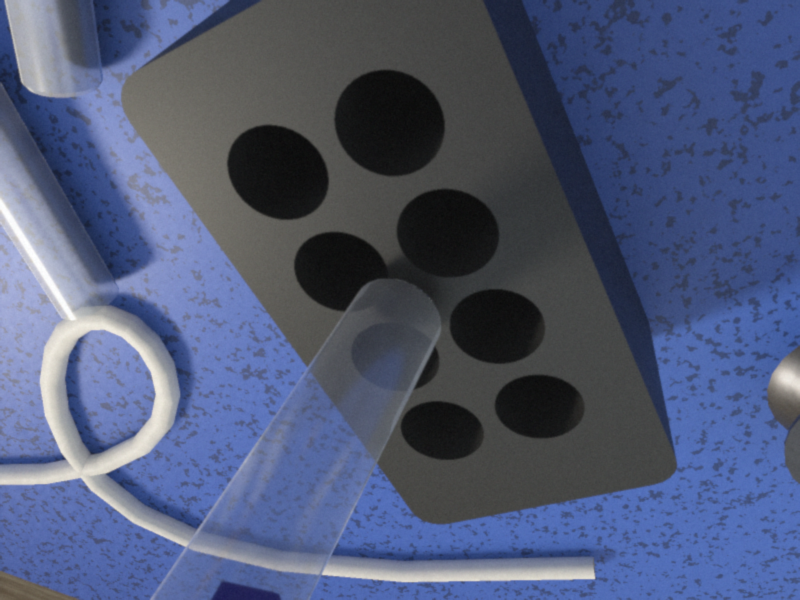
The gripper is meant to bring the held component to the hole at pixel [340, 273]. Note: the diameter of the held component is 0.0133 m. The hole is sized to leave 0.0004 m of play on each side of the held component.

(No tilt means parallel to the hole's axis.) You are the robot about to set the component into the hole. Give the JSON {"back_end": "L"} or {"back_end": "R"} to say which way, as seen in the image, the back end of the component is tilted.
{"back_end": "L"}

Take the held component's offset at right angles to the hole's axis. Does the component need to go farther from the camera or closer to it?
Closer to the camera, by 1.8 mm.

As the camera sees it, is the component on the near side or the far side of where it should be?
the far side

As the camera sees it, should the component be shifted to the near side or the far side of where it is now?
the near side

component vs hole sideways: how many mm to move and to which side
10.0 mm, left

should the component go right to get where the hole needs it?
no

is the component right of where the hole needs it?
yes

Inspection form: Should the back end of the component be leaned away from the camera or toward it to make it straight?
The back end should be leaned 4° toward the camera.

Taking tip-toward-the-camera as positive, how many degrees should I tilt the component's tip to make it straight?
-4 degrees

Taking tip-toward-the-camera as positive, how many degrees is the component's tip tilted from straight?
4 degrees
